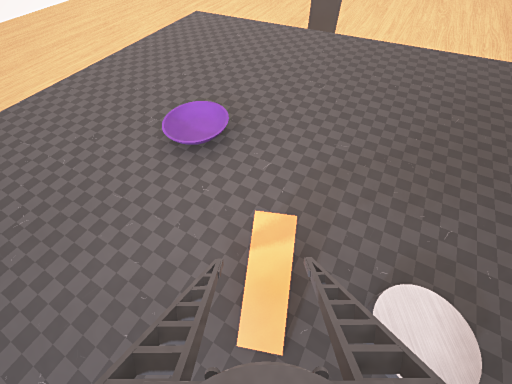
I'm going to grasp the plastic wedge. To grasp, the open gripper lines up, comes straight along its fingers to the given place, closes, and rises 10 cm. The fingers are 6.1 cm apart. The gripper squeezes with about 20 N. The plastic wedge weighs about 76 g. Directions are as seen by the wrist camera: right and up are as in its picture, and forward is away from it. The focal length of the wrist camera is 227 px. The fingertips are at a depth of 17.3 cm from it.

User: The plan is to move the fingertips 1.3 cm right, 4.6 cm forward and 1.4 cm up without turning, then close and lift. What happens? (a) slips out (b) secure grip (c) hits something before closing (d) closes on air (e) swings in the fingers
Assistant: b

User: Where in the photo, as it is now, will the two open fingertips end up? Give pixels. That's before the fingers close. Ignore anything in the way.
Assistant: (243, 232) and (306, 231)

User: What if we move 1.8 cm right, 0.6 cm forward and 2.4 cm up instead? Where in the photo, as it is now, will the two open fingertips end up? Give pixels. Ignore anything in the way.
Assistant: (247, 229) and (324, 227)

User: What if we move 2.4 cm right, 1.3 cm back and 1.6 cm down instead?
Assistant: (255, 289) and (342, 288)
